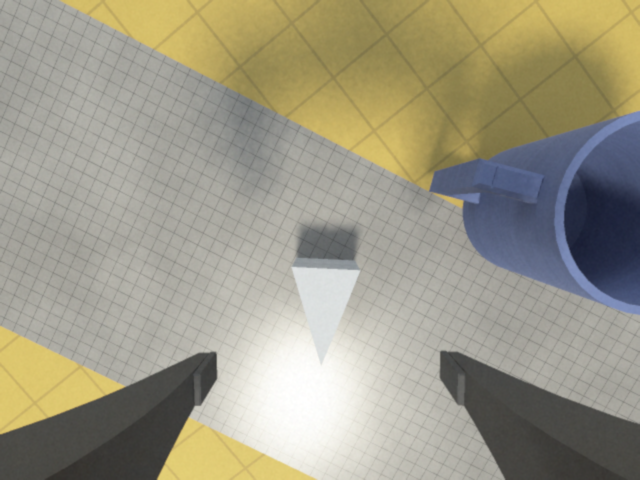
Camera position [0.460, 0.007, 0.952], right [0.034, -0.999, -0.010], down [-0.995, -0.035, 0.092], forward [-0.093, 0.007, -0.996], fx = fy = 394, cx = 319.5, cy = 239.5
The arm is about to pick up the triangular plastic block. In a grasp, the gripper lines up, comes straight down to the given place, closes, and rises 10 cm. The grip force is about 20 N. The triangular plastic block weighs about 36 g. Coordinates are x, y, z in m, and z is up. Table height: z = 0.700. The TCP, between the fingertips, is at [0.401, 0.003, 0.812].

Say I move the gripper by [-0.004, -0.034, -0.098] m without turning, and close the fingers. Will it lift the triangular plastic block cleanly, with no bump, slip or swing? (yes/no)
no
